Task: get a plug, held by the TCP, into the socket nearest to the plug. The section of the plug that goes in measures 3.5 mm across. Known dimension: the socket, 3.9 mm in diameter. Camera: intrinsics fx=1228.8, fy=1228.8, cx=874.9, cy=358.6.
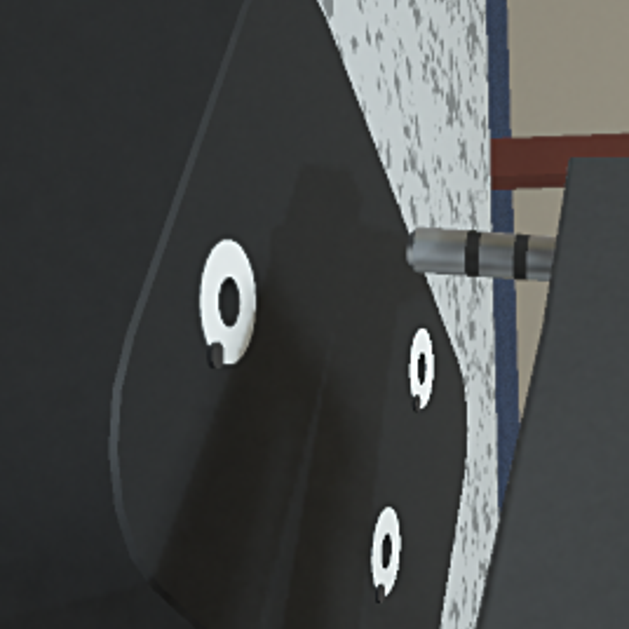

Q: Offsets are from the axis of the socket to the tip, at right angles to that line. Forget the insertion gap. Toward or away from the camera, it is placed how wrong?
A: Too much toward the camera
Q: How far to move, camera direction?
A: 0.7 mm away from the camera.
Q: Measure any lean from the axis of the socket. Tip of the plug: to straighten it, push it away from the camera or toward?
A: Away
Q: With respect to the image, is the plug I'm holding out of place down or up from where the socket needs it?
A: up
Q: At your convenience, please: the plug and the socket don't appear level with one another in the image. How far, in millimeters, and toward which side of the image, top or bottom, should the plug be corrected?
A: Toward the bottom, 4.3 mm
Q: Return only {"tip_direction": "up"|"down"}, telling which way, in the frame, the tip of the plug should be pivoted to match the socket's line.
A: {"tip_direction": "down"}
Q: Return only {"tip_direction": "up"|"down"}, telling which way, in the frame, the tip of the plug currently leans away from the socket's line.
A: {"tip_direction": "up"}
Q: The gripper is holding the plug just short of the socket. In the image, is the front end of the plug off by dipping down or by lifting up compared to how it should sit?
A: up
